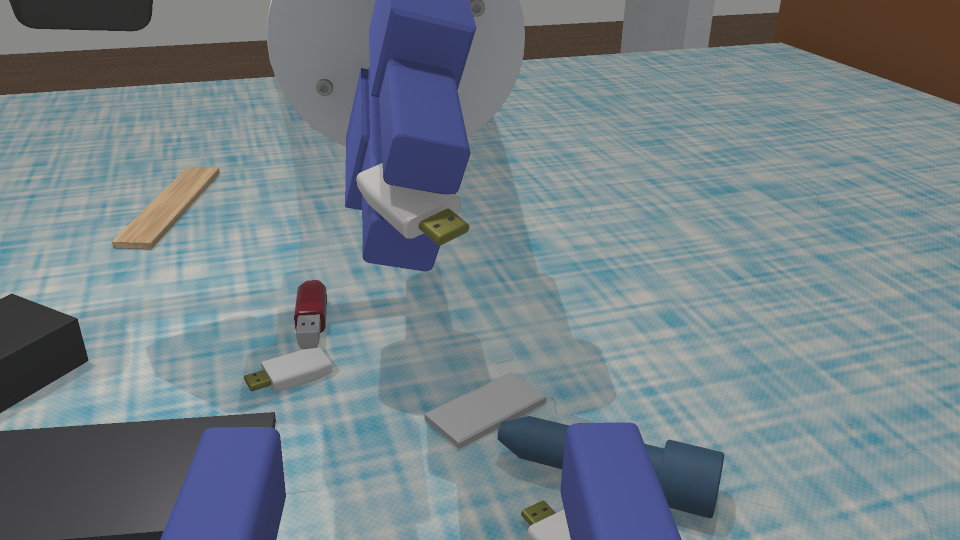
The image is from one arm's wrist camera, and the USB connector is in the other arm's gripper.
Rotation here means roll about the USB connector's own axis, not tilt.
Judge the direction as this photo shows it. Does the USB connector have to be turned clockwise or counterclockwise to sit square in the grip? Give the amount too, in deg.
clockwise, 17°

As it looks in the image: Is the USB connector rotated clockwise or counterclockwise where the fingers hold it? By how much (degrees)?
counterclockwise, 17°
